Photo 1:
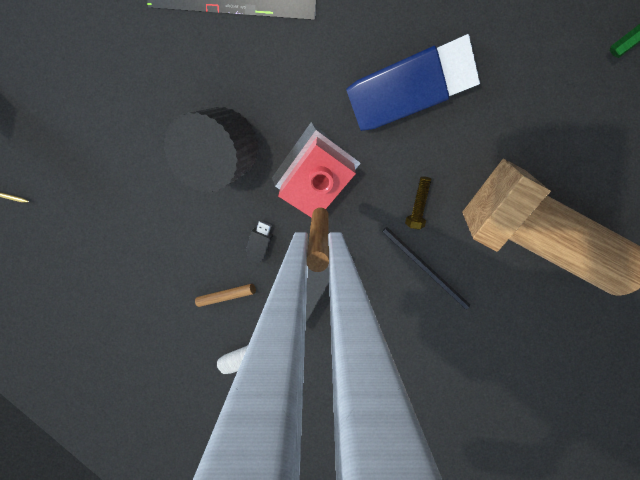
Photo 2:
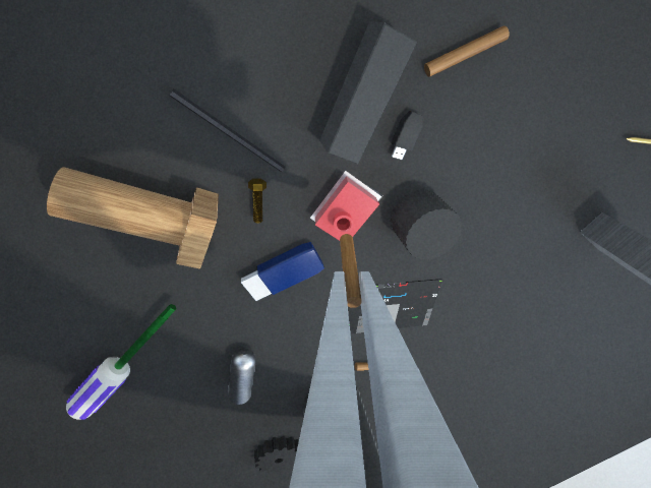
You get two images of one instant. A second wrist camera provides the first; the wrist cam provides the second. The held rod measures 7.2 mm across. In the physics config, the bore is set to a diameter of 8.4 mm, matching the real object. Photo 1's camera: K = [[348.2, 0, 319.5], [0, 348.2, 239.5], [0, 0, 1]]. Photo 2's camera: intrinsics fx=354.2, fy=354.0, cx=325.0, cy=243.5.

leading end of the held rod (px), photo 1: [320, 215]
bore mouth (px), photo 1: [320, 182]
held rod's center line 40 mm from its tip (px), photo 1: [318, 253]
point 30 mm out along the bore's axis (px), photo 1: [318, 212]
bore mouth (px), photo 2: [343, 224]
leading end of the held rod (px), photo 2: [346, 239]
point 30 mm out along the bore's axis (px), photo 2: [347, 246]
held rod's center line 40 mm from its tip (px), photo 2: [352, 292]
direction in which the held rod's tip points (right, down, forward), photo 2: [-0.02, -0.61, 0.79]
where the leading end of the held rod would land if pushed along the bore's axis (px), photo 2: [342, 220]
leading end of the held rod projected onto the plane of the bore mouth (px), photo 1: [321, 188]

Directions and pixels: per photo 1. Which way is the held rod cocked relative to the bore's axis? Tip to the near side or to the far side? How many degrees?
far side, 11°

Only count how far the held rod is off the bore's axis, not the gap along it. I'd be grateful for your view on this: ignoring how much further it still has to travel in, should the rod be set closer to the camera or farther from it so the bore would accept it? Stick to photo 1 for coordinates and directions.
closer

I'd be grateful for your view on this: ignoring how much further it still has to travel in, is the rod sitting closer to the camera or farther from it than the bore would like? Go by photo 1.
farther
